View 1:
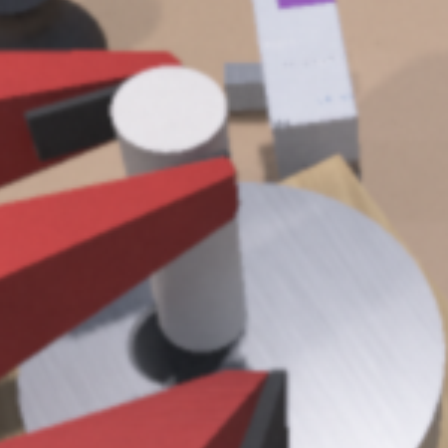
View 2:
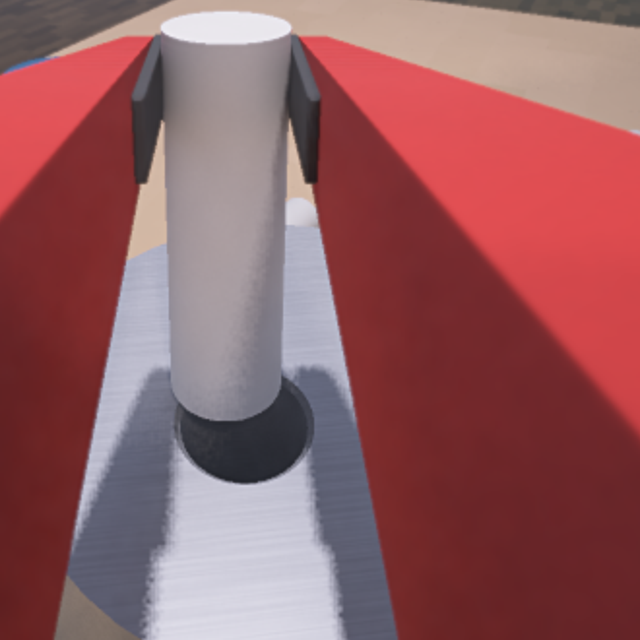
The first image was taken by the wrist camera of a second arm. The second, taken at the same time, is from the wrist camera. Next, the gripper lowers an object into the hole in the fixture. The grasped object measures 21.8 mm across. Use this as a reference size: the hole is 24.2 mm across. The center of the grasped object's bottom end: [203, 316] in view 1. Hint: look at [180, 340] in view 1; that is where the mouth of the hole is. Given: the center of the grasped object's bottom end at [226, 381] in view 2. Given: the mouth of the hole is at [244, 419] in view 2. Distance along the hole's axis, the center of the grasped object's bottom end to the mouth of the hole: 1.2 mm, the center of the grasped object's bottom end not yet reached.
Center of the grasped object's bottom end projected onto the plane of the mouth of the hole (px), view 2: [226, 386]
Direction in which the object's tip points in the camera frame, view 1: [-0.05, 0.47, 0.88]
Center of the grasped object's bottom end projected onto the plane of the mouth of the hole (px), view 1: [204, 318]
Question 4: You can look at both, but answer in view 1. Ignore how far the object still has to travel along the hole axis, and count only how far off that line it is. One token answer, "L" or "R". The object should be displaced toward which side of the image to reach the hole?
L
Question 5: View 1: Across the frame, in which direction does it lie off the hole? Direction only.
right
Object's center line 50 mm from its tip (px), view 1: [182, 185]
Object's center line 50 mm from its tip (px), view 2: [226, 151]
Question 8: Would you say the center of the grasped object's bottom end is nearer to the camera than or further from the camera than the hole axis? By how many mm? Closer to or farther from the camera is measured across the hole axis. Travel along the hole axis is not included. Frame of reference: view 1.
Further, 4 mm
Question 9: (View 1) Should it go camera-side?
Yes.
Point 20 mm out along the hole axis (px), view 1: [164, 296]
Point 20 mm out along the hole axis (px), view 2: [244, 336]
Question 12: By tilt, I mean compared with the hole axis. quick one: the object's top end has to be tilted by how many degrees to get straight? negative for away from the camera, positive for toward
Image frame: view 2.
+4.1°
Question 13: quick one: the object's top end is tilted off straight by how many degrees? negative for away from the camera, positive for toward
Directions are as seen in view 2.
-4.1°
